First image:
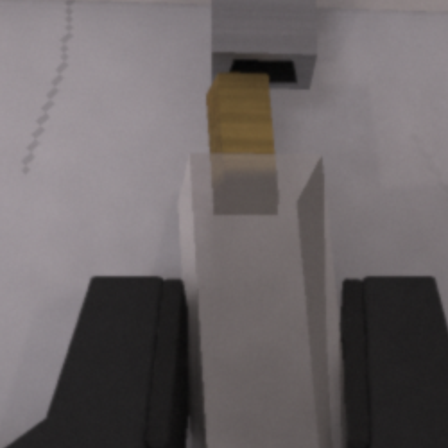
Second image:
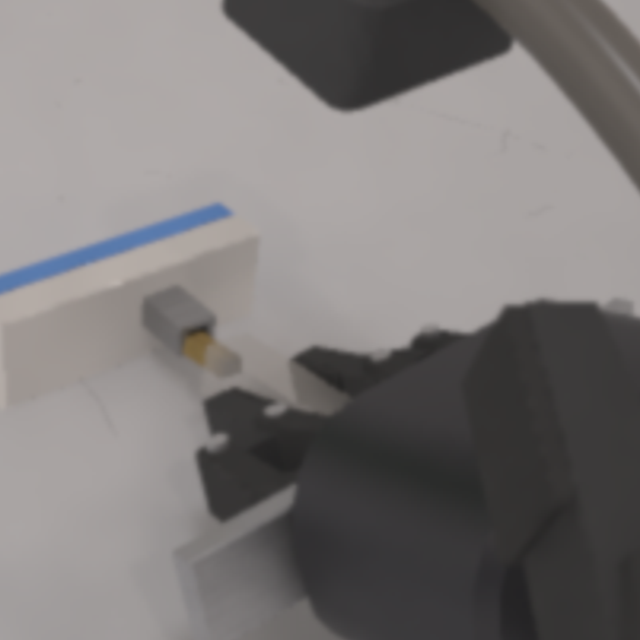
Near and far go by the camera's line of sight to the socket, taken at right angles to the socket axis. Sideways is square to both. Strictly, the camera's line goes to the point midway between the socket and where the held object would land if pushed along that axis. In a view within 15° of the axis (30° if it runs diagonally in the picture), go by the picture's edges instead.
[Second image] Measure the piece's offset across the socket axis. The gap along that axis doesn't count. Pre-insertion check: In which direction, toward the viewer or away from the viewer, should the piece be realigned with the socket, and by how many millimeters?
Away from the viewer, 1.7 mm
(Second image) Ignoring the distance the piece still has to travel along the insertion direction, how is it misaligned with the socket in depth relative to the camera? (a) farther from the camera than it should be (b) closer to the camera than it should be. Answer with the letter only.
b
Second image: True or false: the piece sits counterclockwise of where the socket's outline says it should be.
False.
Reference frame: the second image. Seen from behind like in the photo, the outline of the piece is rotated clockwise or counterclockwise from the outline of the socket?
clockwise
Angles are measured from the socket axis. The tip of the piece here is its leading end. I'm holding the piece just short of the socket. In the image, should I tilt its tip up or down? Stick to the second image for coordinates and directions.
Up
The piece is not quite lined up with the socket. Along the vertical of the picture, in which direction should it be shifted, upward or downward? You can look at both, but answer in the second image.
Upward
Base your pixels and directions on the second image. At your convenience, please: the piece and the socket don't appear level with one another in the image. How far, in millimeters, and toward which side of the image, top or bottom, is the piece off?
Toward the bottom, 1.7 mm
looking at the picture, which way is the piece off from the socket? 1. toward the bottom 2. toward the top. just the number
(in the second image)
1
